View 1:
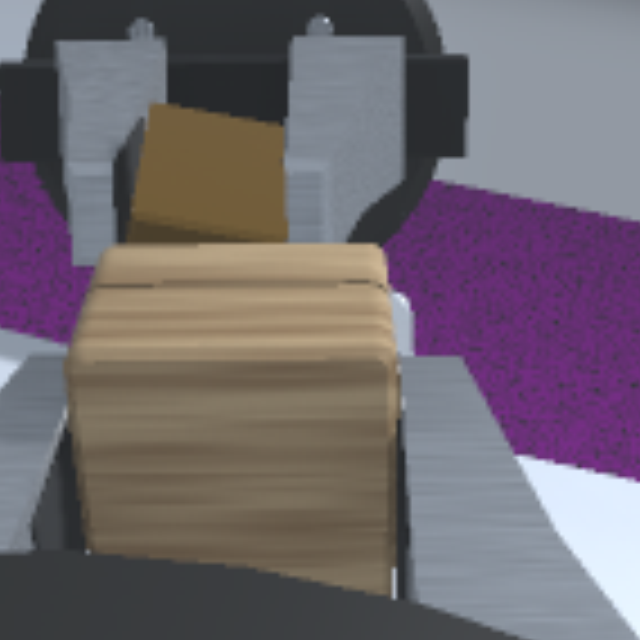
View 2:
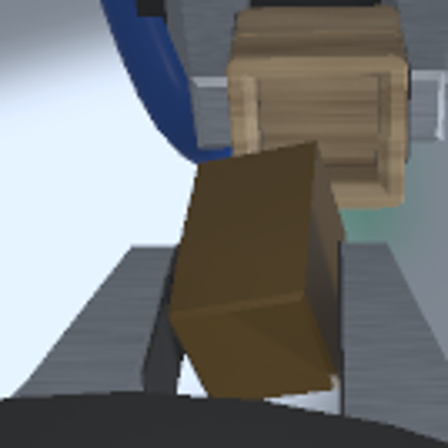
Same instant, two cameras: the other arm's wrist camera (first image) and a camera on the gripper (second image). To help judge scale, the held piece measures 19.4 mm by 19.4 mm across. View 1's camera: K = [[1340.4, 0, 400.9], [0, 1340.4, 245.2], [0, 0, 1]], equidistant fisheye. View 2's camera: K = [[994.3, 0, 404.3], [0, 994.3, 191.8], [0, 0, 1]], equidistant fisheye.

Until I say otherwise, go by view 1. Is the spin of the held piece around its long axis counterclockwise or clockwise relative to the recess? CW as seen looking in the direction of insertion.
Counterclockwise
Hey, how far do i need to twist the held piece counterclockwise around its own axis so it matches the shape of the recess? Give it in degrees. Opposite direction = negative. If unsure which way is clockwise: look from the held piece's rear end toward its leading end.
-13
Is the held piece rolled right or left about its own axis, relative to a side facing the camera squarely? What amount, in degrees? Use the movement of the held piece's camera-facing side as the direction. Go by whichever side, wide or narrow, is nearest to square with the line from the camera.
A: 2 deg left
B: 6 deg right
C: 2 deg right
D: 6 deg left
B
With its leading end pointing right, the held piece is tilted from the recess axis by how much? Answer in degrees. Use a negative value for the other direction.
+3
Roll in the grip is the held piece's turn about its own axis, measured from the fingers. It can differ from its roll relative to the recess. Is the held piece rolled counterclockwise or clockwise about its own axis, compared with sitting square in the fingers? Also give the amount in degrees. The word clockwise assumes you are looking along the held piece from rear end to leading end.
Counterclockwise, 13 deg
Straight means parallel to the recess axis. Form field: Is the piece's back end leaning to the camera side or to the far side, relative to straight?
The back end leans 5° to the camera side.
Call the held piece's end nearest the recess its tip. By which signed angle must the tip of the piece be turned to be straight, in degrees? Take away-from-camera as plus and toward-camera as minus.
-5°
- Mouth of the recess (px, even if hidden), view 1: [245, 369]
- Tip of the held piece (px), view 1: [196, 294]
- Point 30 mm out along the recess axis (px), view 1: [255, 257]
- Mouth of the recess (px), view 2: [318, 137]
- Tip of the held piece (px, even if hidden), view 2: [274, 196]
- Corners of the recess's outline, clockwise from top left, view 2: [254, 84], [379, 82], [378, 187], [261, 189]
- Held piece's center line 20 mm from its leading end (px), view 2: [263, 281]
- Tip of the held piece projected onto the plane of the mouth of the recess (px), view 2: [279, 139]
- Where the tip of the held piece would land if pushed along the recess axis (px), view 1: [183, 368]
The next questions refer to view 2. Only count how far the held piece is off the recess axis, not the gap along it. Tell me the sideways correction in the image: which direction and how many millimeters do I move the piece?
Right, 7 mm
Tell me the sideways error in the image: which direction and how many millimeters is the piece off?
Left, 7 mm
